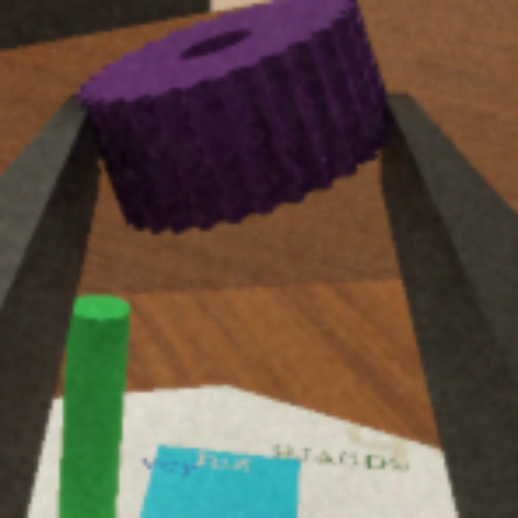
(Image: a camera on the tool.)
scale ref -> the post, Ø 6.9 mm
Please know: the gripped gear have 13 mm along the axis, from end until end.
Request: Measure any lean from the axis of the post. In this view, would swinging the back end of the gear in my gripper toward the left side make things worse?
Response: Yes
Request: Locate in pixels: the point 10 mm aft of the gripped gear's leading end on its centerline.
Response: (225, 74)
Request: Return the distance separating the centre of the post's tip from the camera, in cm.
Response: 15.4 cm
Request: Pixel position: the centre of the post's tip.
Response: (99, 307)
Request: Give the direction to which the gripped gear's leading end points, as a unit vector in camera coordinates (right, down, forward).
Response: [0.32, 0.91, 0.25]
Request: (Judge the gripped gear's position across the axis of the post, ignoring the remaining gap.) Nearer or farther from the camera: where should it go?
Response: farther
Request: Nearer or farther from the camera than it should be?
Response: nearer
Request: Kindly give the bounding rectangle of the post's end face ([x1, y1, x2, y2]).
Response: [68, 295, 130, 319]
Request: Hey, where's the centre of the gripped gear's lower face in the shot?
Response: (259, 167)
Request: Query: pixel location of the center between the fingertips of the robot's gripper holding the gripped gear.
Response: (239, 135)
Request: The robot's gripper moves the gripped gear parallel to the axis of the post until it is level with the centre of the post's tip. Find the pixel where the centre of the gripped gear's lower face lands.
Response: (240, 372)
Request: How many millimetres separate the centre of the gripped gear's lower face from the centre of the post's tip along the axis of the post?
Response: 22.0 mm
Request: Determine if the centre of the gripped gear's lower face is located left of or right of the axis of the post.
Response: right
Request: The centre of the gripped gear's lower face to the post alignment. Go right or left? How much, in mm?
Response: left, 15.6 mm
